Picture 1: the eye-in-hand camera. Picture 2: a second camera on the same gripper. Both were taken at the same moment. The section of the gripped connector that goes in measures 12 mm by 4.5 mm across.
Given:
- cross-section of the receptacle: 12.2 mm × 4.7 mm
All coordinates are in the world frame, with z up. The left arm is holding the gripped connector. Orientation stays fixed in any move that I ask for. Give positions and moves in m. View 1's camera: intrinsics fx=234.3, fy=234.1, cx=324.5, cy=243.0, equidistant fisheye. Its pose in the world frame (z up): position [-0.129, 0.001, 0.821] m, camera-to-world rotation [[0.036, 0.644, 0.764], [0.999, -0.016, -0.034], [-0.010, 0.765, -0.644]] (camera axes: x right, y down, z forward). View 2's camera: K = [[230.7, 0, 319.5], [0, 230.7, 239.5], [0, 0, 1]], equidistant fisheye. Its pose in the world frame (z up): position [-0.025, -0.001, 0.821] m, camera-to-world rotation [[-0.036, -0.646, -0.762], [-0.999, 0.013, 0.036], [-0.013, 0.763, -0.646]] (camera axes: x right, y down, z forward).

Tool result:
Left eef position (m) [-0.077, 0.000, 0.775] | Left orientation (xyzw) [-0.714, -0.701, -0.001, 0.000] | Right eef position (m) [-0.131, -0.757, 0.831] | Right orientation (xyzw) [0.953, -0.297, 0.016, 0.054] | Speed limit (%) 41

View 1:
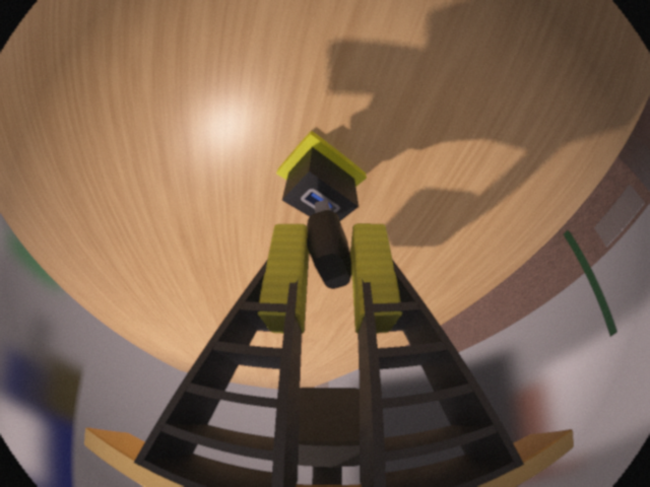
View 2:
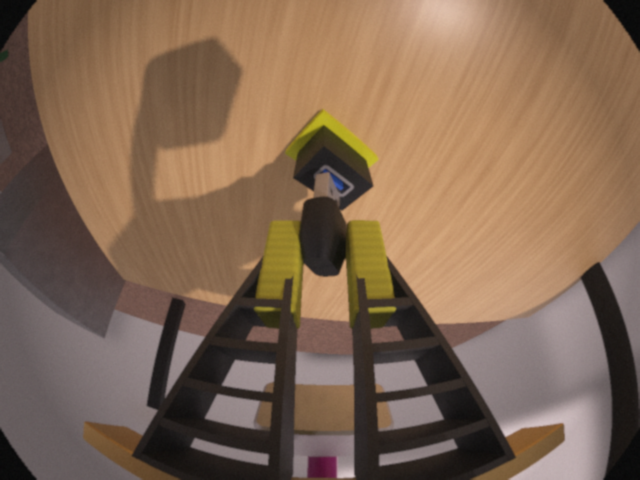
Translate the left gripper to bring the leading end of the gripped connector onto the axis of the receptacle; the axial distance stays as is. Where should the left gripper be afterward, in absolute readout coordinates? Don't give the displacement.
[-0.079, -0.002, 0.775]
